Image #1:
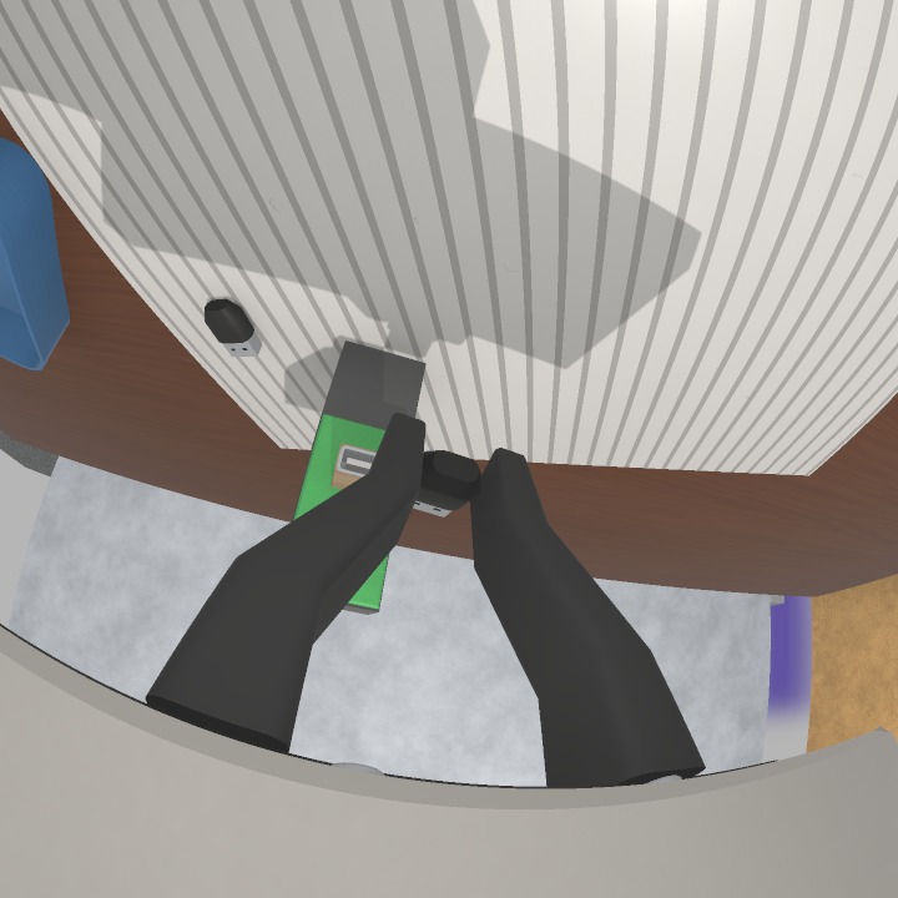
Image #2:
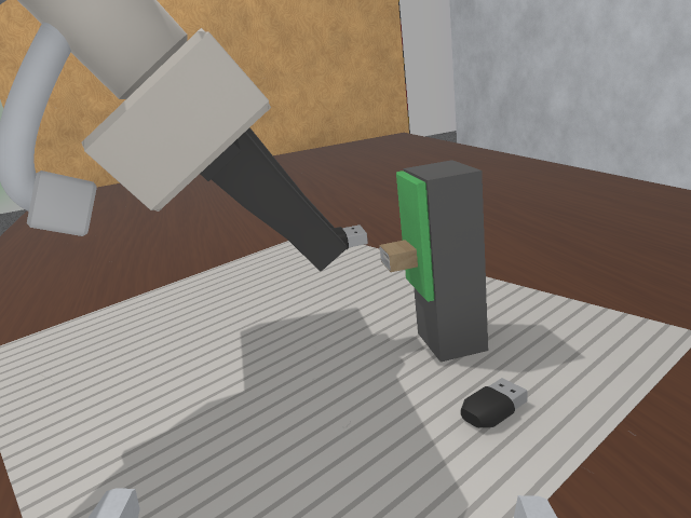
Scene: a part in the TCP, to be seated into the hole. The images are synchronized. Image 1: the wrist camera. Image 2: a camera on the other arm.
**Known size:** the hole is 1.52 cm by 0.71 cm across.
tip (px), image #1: (424, 500)
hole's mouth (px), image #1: (365, 463)
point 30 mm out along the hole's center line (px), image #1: (381, 423)
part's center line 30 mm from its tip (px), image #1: (455, 467)
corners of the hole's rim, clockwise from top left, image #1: (344, 448), (390, 459), (386, 479), (339, 468)
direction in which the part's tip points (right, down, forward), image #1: [-0.31, 0.38, 0.87]
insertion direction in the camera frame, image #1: [-0.31, 0.38, 0.87]
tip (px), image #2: (364, 234)
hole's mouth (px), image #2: (384, 258)
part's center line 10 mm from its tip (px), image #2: (347, 237)
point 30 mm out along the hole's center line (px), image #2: (331, 269)
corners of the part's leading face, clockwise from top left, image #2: (360, 224), (367, 233), (368, 244), (361, 235)
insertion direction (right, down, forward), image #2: [0.97, -0.19, 0.16]
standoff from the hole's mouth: 5.4 mm
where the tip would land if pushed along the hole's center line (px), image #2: (373, 232)
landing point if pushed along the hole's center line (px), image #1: (420, 505)

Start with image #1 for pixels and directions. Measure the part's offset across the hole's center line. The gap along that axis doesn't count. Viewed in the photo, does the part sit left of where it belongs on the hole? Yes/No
No

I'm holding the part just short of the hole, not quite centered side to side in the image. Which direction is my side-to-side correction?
Leftward.

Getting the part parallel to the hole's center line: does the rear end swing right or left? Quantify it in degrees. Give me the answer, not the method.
0 deg

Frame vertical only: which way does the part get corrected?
Toward the top

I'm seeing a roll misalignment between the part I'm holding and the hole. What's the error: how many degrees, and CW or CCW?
4° CW

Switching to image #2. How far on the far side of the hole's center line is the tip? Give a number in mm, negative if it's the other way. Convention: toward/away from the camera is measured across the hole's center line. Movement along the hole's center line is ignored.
15.5
